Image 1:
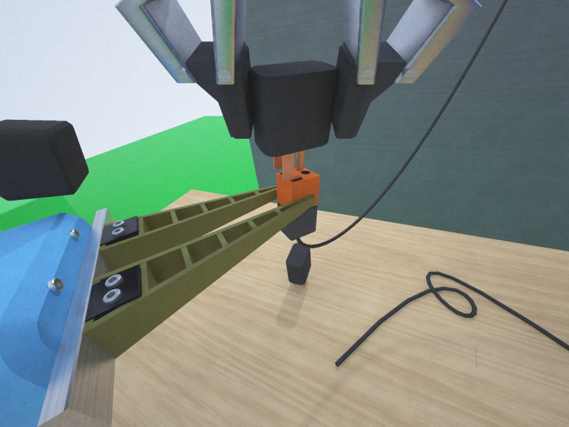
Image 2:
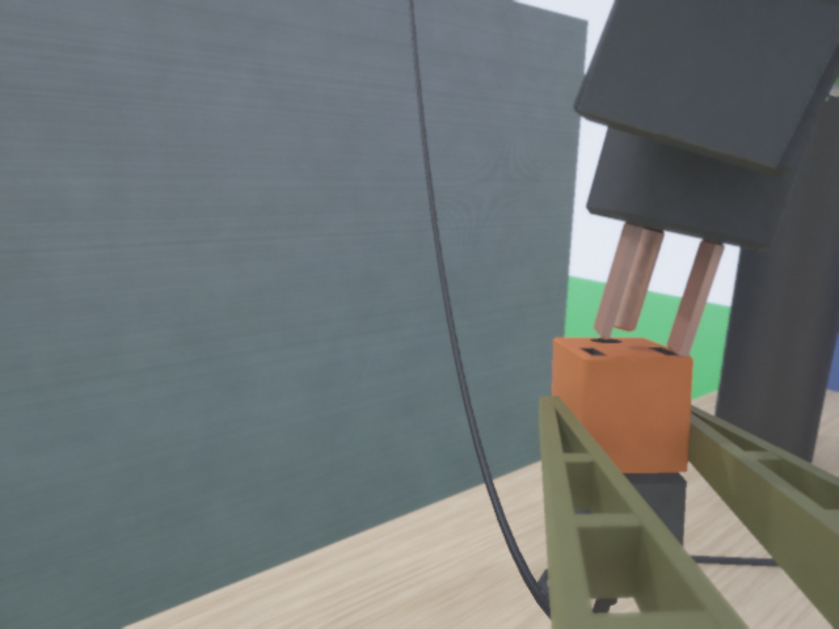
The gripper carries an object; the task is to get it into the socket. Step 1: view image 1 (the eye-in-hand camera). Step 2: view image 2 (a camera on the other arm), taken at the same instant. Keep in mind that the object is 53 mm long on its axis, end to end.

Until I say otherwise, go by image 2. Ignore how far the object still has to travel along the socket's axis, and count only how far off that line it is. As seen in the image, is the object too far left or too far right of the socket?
Too far right

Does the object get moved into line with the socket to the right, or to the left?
left

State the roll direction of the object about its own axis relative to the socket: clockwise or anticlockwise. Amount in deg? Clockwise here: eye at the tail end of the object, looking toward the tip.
Clockwise, 7°

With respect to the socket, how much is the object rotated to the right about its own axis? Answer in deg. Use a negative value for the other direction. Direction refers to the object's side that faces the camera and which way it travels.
-7

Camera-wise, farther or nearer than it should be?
Nearer

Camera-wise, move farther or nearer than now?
Farther

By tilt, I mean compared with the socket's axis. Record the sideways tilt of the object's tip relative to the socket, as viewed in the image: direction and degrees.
Left, 14°

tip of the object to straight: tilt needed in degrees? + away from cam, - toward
-2°

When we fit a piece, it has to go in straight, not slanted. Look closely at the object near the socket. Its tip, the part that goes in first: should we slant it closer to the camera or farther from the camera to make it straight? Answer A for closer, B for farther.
A
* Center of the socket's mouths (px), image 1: (297, 174)
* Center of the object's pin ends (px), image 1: (291, 171)
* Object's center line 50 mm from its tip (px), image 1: (293, 75)
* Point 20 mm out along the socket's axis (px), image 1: (298, 141)
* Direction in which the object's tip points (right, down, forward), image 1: [0.00, 0.71, 0.70]
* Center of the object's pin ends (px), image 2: (630, 336)
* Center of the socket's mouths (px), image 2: (617, 346)
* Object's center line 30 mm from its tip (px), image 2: (683, 162)
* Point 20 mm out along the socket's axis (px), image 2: (622, 236)
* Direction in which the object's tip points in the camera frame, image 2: [-0.22, 0.95, 0.21]
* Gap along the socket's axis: 2.7 mm
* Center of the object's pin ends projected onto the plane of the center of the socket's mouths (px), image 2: (629, 351)
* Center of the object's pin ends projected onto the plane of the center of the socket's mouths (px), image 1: (291, 176)

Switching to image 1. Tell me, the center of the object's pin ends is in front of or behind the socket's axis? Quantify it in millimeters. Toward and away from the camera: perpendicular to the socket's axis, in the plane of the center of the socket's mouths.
In front, 3.0 mm

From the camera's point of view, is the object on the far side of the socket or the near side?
The near side
